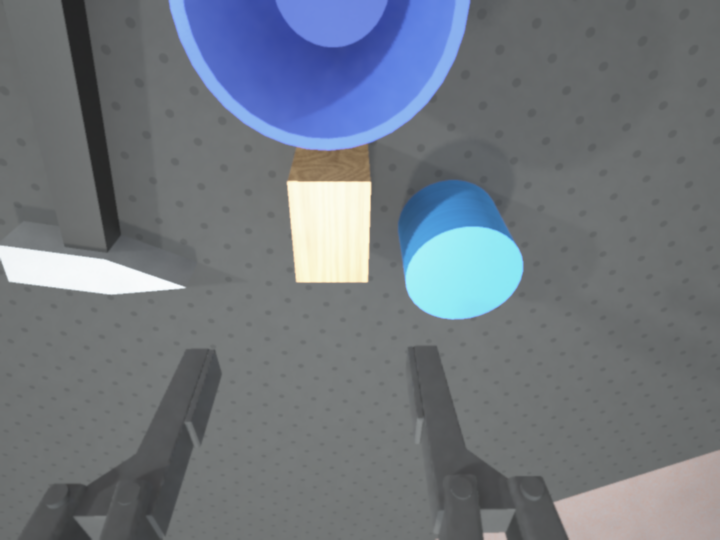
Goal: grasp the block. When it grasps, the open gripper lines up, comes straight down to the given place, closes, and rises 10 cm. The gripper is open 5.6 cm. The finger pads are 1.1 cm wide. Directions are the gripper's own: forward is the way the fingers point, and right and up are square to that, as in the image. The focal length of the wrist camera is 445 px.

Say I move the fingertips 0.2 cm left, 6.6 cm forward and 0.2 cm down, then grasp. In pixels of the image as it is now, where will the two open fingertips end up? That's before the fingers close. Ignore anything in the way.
(252, 244) and (386, 243)

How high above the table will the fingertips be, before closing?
5.4 cm

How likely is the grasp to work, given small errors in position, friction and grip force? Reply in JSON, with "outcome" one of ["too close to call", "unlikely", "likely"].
{"outcome": "unlikely"}

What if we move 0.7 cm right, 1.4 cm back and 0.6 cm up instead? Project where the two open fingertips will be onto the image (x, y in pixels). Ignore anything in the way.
(228, 386) and (438, 383)

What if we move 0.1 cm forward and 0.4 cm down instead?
(222, 368) and (405, 366)

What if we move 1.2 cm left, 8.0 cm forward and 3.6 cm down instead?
(248, 287) and (362, 285)

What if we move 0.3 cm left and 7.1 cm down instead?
(245, 483) and (387, 480)

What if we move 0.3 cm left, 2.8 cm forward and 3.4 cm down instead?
(244, 363) and (386, 361)

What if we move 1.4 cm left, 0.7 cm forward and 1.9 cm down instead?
(194, 383) and (360, 381)

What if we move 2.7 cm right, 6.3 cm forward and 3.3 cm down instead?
(325, 305) and (447, 303)
